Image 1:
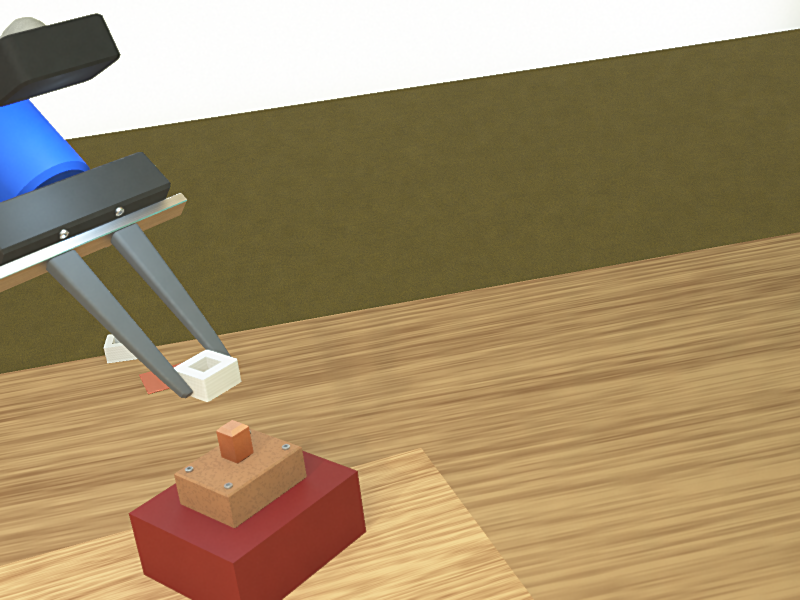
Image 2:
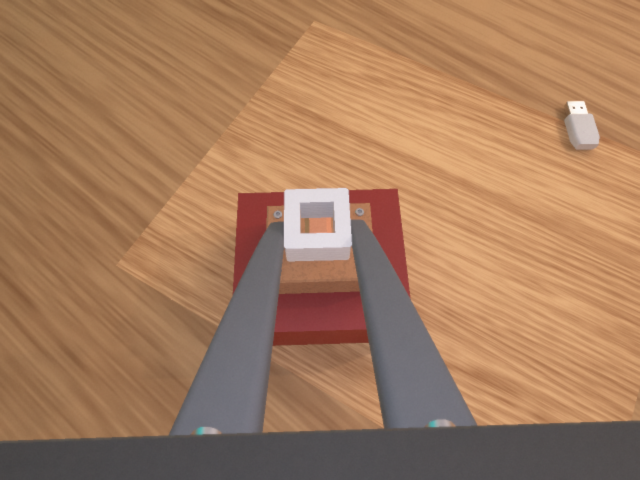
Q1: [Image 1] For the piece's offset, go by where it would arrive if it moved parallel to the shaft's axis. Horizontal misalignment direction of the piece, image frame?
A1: left
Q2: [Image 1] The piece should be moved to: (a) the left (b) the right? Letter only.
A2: b
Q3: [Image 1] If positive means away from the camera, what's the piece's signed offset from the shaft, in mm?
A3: +9.7 mm
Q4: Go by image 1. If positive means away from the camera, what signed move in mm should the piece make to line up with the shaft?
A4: -9.7 mm
